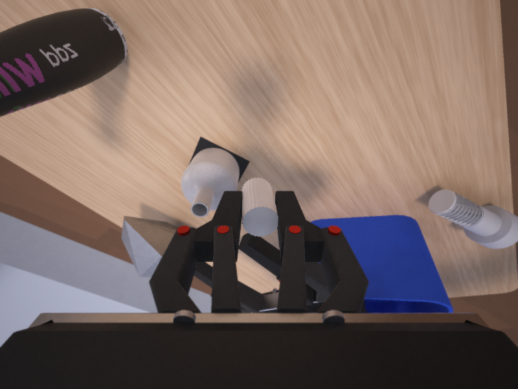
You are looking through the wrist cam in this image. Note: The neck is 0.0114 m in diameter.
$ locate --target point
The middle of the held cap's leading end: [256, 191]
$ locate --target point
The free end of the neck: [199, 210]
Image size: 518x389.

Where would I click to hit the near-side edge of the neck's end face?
[201, 202]

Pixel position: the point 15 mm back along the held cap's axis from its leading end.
[258, 205]

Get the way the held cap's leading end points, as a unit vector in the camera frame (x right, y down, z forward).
[-0.07, -0.50, 0.86]

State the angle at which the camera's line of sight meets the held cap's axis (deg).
29

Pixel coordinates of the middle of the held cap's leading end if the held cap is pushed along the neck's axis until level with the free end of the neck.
[256, 186]

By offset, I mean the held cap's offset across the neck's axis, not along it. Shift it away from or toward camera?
Away

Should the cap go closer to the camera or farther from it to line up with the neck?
Farther

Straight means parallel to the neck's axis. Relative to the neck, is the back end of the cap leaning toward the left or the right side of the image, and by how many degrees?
Toward the right side, 4 degrees

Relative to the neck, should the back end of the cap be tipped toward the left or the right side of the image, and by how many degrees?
Toward the left side, 4 degrees
